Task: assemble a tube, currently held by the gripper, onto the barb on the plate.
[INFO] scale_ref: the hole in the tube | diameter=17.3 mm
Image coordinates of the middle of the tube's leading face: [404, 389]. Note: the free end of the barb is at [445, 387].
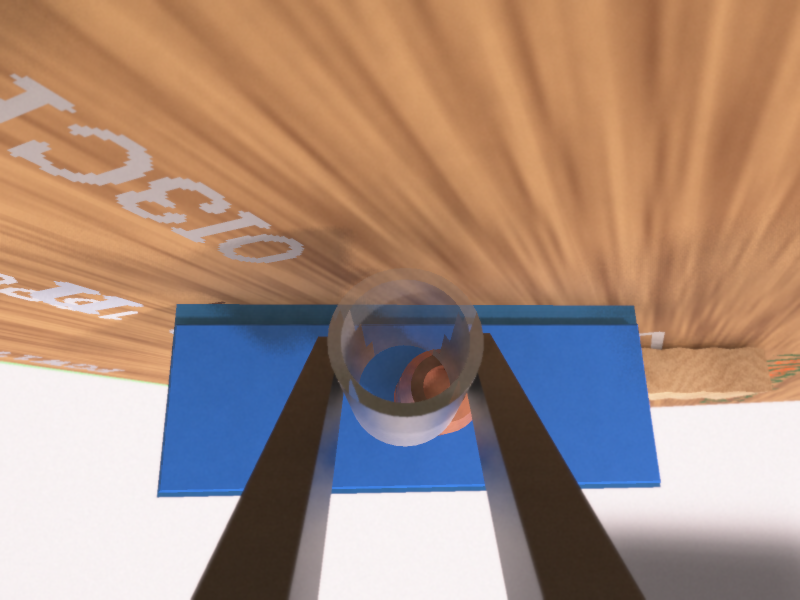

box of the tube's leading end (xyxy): [349, 336, 459, 446]
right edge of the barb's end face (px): [478, 387]
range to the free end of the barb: 10.3 cm
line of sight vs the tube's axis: 13°
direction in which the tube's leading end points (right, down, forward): [0.01, 0.37, 0.93]
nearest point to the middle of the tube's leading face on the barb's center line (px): [446, 386]
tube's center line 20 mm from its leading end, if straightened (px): [415, 373]
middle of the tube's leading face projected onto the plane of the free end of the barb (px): [403, 390]

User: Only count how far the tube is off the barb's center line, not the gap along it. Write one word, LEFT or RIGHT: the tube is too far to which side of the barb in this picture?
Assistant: LEFT

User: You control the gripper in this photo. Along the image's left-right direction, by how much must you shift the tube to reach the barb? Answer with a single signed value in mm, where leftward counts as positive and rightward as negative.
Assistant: -8 mm

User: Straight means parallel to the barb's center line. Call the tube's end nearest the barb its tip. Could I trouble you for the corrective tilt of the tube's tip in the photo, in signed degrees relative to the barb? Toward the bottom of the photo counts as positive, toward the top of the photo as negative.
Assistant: -6°

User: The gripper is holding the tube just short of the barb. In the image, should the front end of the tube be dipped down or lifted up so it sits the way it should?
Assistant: up

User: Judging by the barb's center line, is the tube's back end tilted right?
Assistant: no

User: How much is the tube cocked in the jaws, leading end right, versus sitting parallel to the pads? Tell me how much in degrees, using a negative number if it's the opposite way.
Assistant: 0
